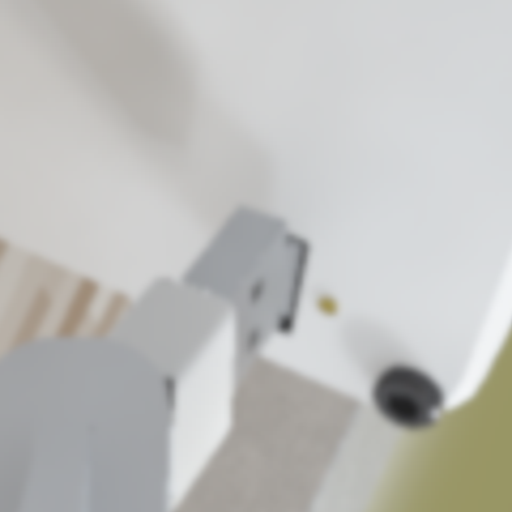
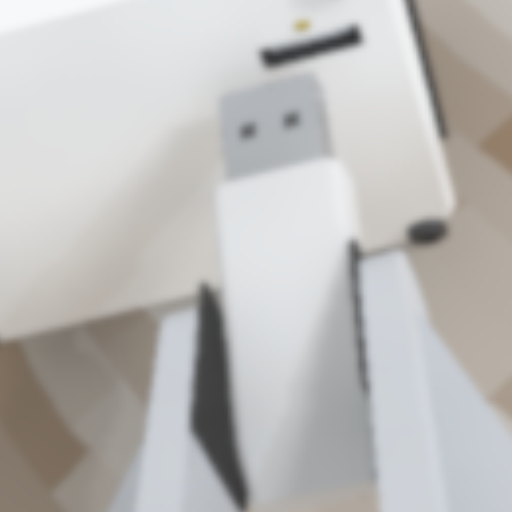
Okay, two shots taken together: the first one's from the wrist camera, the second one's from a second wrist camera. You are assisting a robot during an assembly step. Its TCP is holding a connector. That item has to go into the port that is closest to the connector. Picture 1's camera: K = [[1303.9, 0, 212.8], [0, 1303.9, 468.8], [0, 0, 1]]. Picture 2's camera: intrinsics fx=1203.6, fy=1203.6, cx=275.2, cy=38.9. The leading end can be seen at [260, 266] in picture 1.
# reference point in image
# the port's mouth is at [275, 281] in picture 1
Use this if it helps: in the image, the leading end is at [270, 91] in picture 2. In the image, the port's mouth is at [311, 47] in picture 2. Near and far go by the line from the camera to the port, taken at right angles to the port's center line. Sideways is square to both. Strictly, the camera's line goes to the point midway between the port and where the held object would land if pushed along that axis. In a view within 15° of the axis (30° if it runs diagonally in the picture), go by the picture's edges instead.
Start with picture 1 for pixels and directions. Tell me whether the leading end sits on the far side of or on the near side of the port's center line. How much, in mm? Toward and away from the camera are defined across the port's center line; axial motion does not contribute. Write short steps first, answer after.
Picture 1: leading end at [260, 266], port at [275, 281]
Picture 2: leading end at [270, 91], port at [311, 47]
Let g be the gap along the axis, d the offset away from picture 1's camera, and s the offset to the right in picture 1
s ≈ -1.8 mm
In picture 1 it looks -0.3 mm out along the axis: 0.75 g + 0.66 d + 0.01 s = -0.3
In picture 2 it looks -5.8 mm across the axis (right is positive): 0.98 d + 0.21 s = -5.8
Solving: g = 4.5 mm, d = -5.5 mm
Answer: 5.5 mm to the near side
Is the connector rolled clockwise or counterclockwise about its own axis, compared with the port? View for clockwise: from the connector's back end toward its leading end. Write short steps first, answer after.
Across its leading end, its midline runs from [237, 258] to [284, 275]
Matched to the port, that would run from [237, 256] to [284, 277]
So it's rolled about 5° counterclockwise
Answer: Counterclockwise
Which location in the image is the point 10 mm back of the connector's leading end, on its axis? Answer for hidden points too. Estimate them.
[206, 338]
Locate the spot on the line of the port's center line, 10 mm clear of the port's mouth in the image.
[225, 353]
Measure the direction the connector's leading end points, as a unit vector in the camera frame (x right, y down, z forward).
[0.46, -0.67, 0.58]
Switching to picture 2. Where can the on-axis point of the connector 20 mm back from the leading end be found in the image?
[290, 249]
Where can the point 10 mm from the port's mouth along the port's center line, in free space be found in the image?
[326, 119]
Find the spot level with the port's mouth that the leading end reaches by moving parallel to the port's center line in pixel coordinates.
[264, 59]
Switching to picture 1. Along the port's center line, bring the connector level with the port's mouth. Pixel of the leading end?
[283, 234]
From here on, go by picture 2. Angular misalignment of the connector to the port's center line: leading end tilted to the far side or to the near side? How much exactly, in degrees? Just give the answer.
1° to the near side
